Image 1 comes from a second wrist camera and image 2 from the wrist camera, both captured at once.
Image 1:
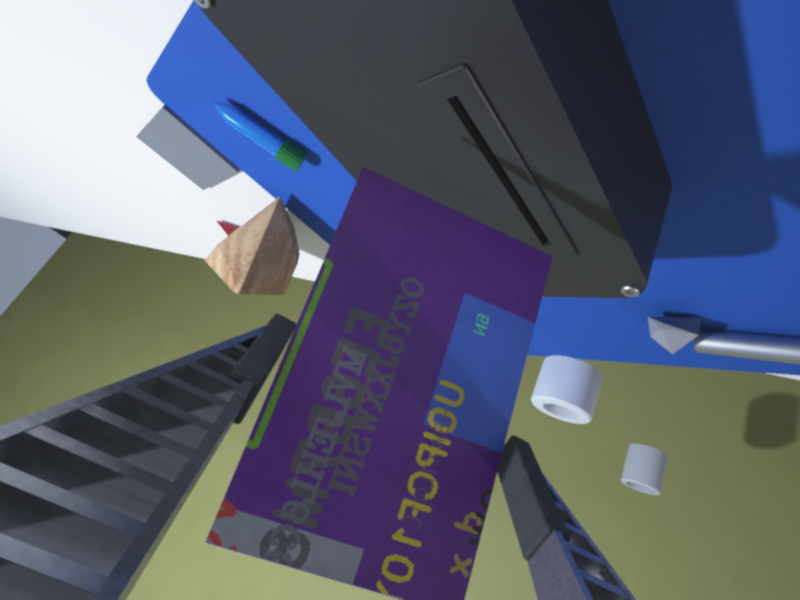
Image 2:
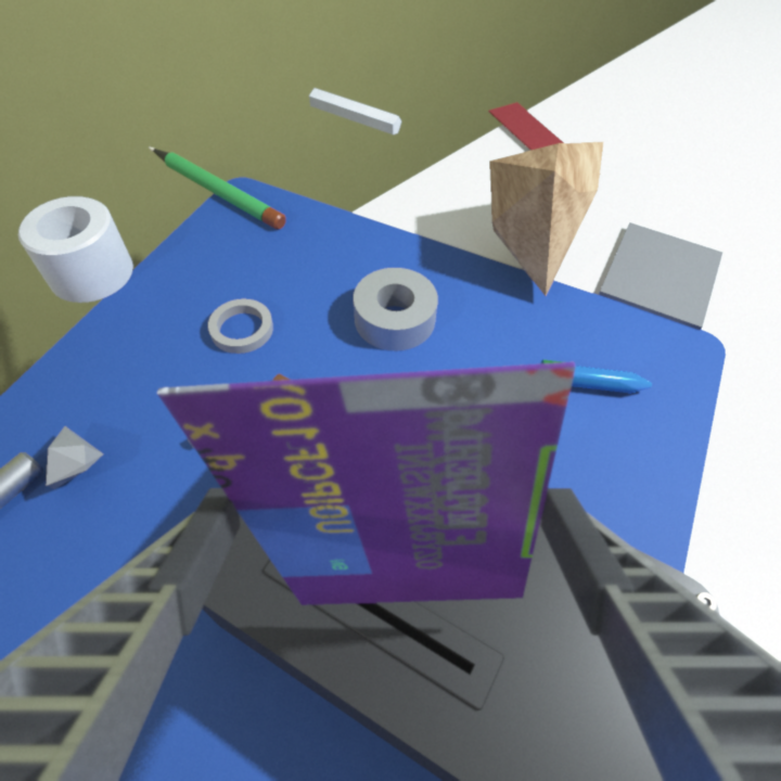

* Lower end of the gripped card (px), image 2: [410, 600]
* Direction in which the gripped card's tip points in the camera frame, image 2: [0.10, 0.61, 0.78]
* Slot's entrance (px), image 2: [379, 611]

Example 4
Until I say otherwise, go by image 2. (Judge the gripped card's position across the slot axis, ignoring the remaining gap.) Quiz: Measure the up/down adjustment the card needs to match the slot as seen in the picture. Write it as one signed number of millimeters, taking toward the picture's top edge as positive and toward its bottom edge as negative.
+1.5 mm

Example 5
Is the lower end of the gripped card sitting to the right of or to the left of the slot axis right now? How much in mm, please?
Right, 7.6 mm

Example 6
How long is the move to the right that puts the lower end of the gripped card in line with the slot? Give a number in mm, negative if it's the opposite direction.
-7.6
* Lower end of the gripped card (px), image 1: [461, 213]
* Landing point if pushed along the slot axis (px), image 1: [484, 163]
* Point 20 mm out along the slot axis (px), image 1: [480, 238]
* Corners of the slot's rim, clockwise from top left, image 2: [297, 554], [475, 664], [470, 675], [291, 563]
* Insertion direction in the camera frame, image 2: [-0.02, 0.57, 0.82]

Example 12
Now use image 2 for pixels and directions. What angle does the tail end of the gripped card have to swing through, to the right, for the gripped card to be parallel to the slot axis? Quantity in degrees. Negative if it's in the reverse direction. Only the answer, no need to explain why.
7

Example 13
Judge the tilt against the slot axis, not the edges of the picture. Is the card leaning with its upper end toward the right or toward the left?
Its upper end is leaning toward the left.
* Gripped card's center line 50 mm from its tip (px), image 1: [397, 405]
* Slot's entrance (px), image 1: [505, 180]
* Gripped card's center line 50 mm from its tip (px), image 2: [389, 506]
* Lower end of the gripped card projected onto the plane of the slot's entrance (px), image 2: [407, 617]

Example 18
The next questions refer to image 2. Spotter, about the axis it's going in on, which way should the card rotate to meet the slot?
Clockwise
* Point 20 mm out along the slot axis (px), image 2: [379, 590]
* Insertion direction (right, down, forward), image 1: [0.41, -0.83, 0.37]

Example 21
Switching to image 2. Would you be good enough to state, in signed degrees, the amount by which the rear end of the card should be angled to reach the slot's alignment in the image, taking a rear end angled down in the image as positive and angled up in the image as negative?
+4°
